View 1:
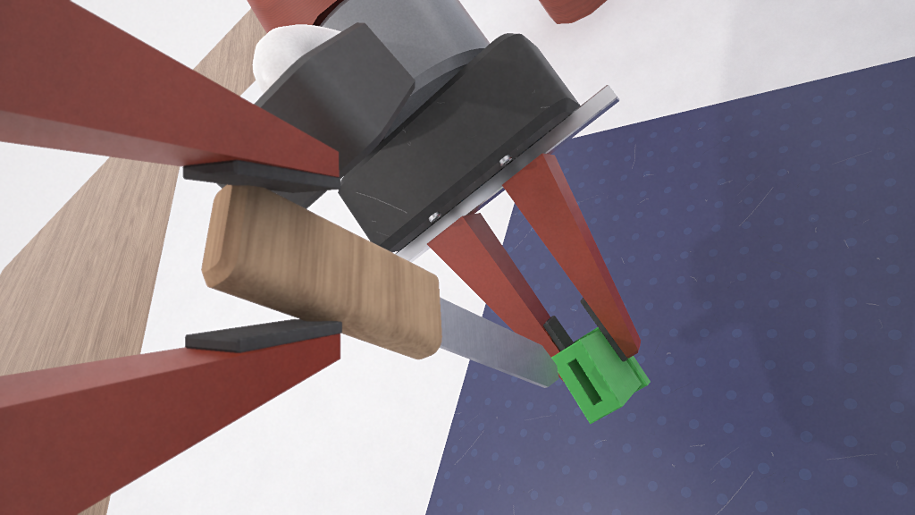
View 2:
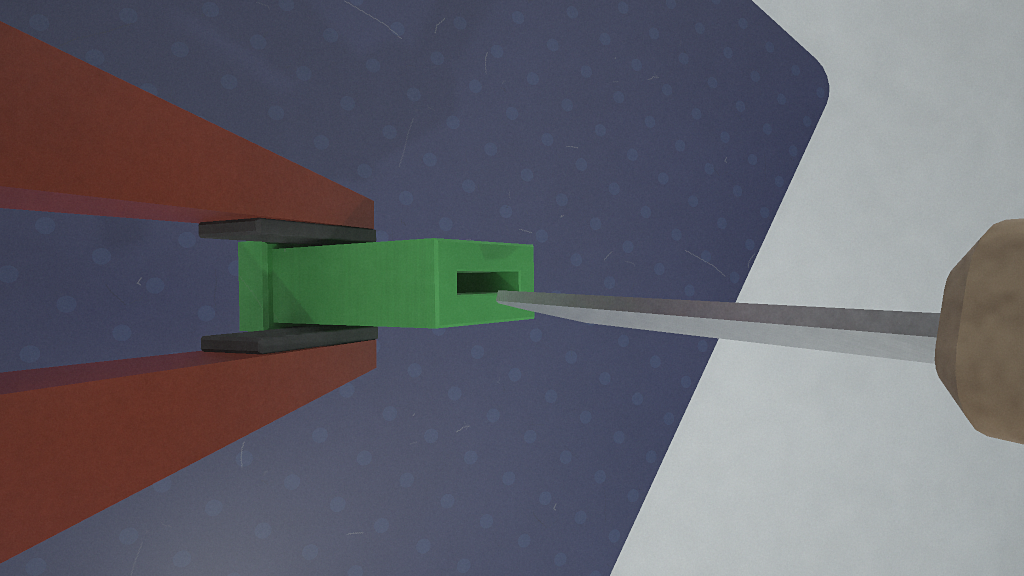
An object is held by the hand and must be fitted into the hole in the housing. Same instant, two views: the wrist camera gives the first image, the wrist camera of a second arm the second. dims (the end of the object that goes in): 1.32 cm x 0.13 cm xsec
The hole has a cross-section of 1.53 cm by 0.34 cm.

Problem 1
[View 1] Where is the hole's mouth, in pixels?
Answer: (584, 382)
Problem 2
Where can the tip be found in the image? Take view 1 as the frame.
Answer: (557, 372)
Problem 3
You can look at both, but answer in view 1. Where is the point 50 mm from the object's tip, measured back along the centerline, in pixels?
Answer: (454, 328)
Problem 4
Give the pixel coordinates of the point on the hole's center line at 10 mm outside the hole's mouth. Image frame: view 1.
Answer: (576, 388)
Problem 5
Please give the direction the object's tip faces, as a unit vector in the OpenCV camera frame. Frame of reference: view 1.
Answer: [0.63, 0.36, 0.69]
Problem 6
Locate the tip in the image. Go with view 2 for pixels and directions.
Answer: (512, 304)
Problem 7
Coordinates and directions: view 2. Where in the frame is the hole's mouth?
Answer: (491, 282)
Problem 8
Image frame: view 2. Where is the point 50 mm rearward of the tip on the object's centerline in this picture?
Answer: (868, 336)
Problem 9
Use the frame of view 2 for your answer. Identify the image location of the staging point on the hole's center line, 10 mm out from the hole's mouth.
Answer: (547, 281)
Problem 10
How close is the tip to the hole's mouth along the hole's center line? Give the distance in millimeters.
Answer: 9 mm
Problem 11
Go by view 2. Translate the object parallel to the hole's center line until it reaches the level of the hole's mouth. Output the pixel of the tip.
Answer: (461, 303)
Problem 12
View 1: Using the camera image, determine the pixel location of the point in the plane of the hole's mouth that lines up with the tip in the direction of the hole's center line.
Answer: (565, 367)
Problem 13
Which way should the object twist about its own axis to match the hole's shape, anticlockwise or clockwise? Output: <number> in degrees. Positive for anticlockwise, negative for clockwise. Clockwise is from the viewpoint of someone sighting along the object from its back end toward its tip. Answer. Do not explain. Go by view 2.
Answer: +13.6
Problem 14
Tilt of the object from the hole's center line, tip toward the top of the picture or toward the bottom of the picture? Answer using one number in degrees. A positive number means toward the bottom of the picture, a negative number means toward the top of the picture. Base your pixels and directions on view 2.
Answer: -1.7
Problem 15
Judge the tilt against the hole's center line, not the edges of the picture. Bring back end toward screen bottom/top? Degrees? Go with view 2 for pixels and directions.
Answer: Toward screen top, 1.7°
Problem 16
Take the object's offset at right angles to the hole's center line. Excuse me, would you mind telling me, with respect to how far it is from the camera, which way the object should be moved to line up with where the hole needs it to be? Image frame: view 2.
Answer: Farther from the camera
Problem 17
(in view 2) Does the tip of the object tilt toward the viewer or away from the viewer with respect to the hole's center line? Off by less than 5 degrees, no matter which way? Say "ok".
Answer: away
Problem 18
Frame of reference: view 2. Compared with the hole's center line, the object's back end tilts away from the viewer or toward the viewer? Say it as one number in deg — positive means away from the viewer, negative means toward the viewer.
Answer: -26.5
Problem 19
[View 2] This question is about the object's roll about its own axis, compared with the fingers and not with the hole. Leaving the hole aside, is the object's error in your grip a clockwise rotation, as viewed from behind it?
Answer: No
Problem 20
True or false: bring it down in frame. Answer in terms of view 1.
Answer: True
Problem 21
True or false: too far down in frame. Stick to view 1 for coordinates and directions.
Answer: False
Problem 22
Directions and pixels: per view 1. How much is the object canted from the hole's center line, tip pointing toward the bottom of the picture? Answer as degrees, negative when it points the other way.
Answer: +21.1
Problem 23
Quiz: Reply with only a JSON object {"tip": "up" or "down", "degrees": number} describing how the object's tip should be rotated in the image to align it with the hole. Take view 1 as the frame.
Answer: {"tip": "up", "degrees": 21.1}
